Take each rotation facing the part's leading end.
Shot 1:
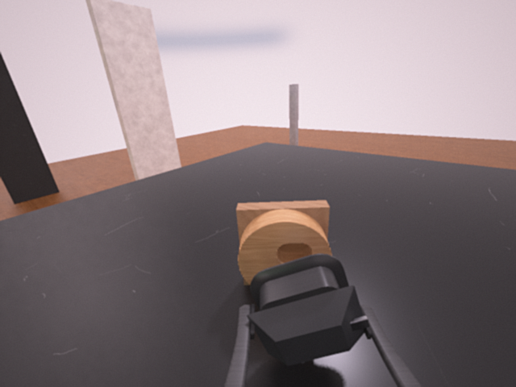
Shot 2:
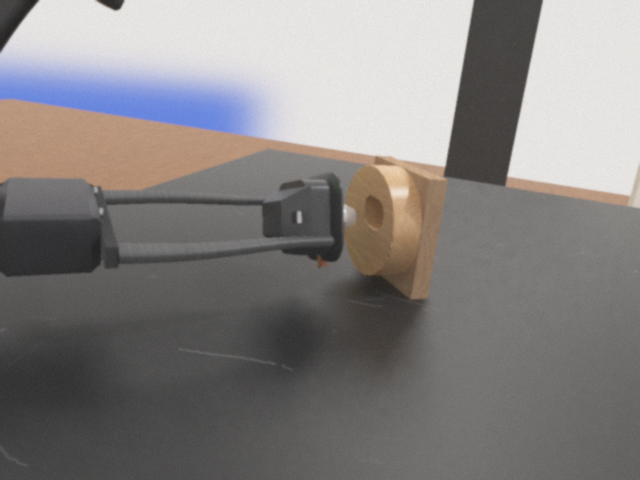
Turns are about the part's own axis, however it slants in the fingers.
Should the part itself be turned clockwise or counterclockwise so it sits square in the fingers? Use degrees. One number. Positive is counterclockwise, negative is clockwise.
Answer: 21
